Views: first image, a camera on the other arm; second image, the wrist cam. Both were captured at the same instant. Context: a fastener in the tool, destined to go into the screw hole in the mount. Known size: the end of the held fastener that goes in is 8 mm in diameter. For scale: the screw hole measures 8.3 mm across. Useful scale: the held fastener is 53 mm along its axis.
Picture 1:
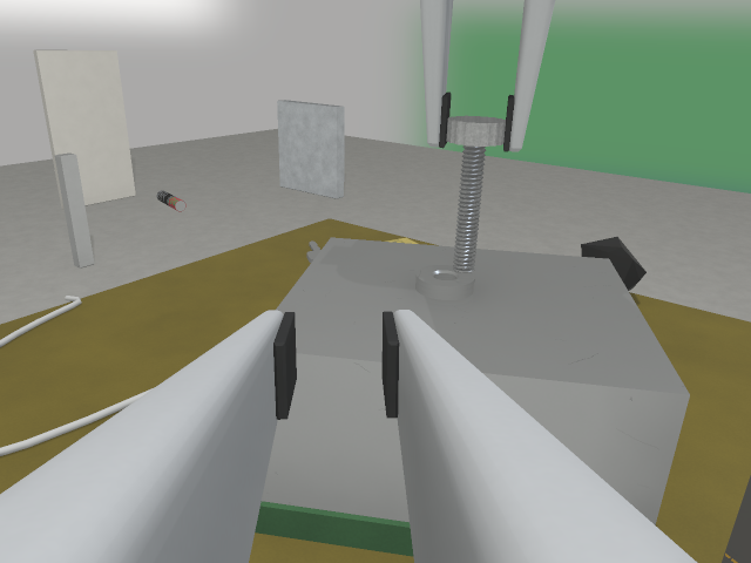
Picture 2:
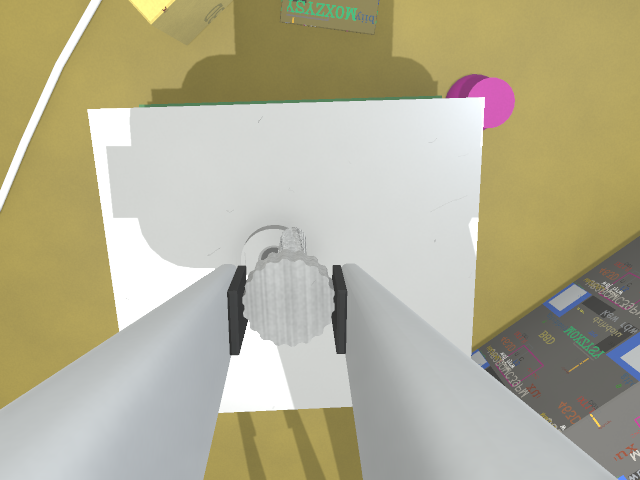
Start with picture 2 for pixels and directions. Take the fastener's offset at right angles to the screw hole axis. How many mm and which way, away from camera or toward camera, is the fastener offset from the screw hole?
8 mm toward the camera.
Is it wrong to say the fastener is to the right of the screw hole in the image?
No
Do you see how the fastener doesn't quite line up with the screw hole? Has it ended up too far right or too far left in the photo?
It's ended up too far right.
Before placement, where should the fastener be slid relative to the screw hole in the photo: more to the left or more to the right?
It should be slid more to the left.
